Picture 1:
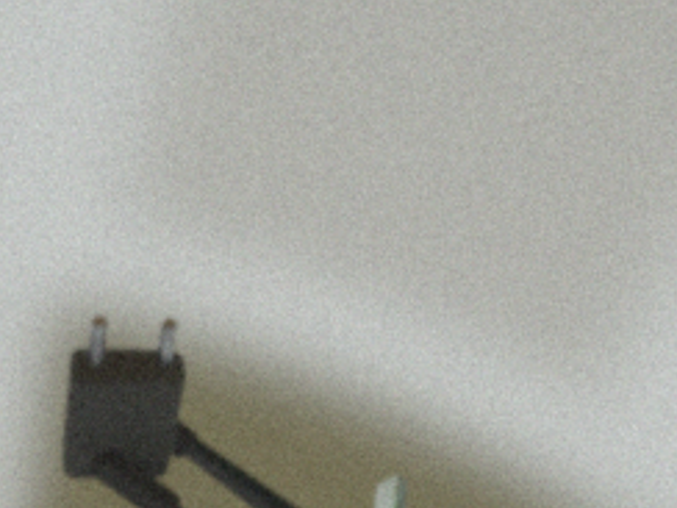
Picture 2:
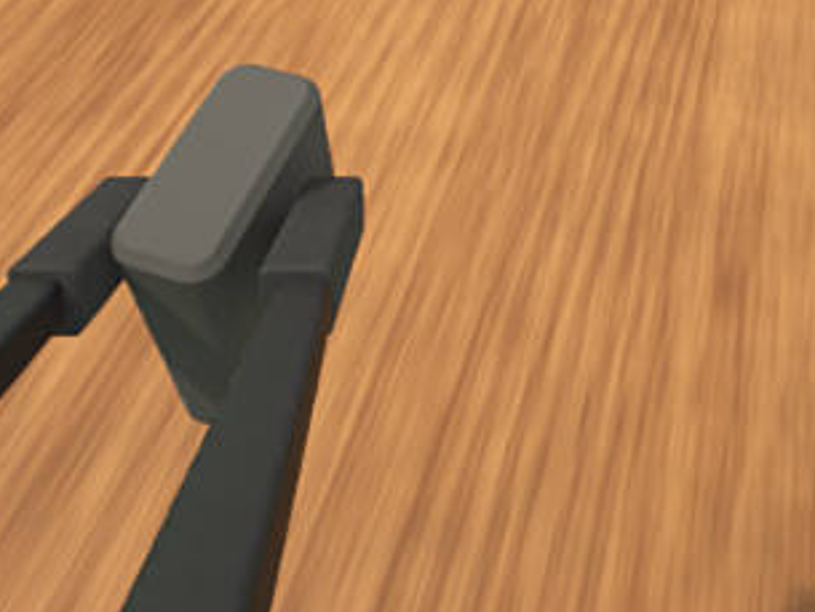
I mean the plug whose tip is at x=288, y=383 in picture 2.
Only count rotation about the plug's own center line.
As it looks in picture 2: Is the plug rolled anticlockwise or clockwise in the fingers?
clockwise
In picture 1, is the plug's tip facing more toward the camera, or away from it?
toward
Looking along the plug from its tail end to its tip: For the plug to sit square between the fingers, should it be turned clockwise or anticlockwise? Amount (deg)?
18 degrees anticlockwise
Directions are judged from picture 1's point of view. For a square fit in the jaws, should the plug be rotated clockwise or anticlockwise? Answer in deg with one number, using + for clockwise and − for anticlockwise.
+18
